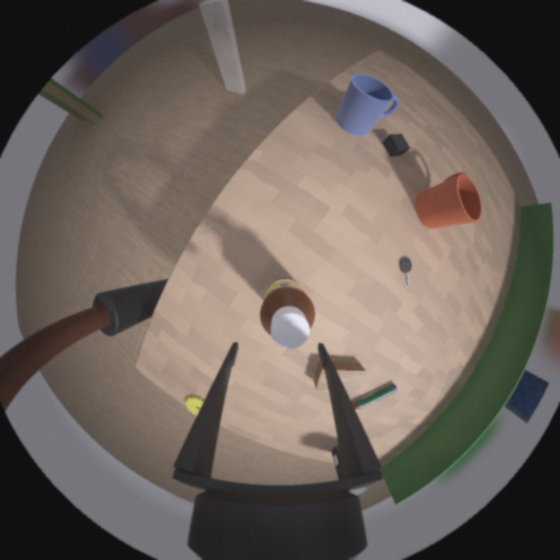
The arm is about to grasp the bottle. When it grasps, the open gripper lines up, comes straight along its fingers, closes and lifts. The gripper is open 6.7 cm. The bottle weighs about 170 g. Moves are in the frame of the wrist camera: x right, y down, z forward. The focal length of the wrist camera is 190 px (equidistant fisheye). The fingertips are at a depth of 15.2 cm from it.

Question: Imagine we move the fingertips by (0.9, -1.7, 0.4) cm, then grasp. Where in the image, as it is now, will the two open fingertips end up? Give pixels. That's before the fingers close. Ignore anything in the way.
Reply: (249, 325) and (327, 325)

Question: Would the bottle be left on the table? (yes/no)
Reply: no
